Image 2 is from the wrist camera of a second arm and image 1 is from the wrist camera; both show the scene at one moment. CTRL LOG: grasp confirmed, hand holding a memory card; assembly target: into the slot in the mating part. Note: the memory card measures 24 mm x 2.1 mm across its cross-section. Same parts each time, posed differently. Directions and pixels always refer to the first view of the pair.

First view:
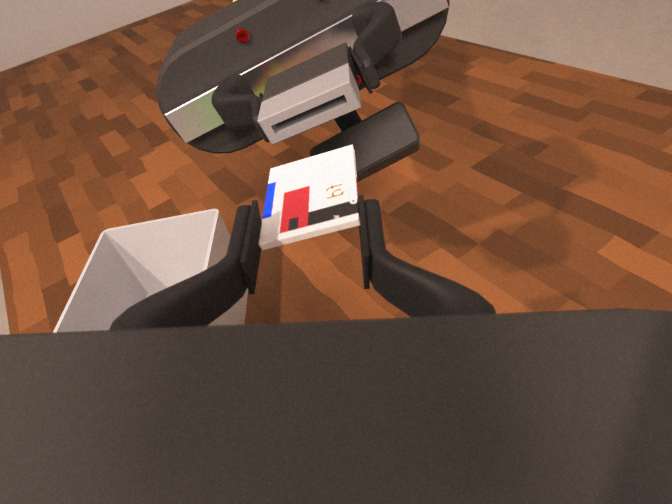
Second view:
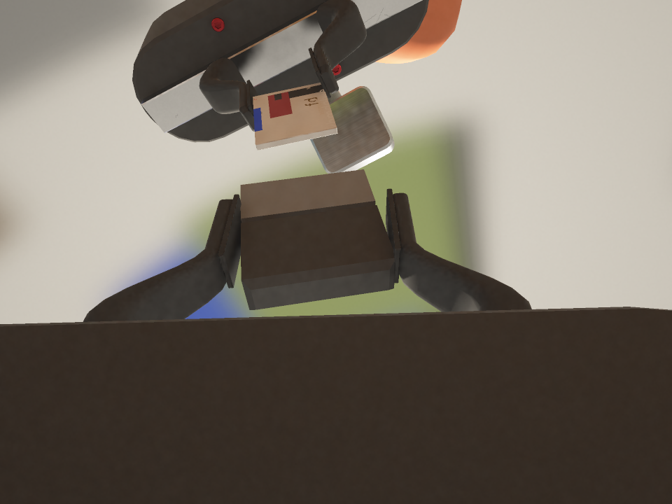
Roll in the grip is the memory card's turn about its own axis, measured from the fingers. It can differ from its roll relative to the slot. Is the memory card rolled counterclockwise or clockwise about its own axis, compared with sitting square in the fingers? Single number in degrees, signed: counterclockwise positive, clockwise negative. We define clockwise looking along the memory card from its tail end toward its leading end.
15.2
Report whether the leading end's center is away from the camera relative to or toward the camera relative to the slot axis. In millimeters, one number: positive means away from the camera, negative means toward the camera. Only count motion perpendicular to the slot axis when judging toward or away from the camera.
2.2
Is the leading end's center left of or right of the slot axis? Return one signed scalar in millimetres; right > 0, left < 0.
1.6

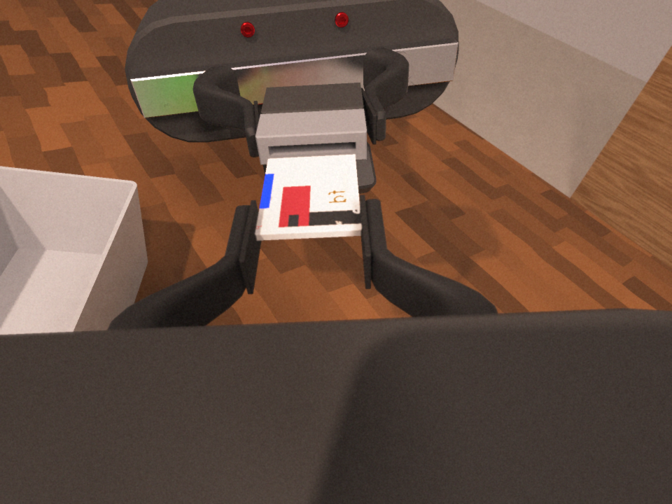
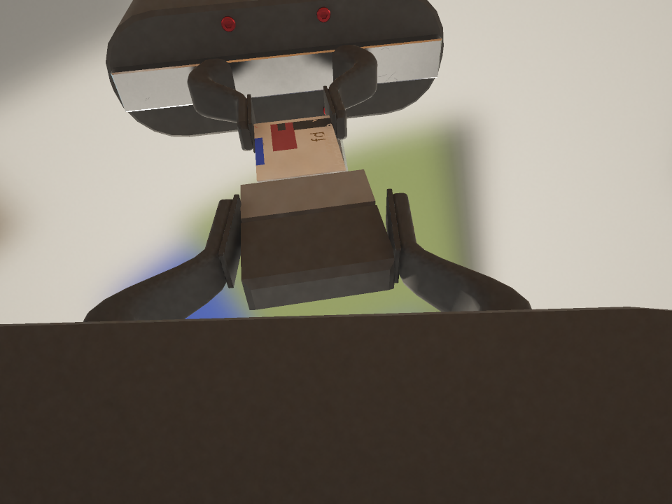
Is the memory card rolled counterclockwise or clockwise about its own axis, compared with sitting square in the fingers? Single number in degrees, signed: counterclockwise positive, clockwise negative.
0.0
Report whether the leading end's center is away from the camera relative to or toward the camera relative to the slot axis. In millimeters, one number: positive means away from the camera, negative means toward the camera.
0.0
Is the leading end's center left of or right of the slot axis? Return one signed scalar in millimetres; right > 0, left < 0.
0.0
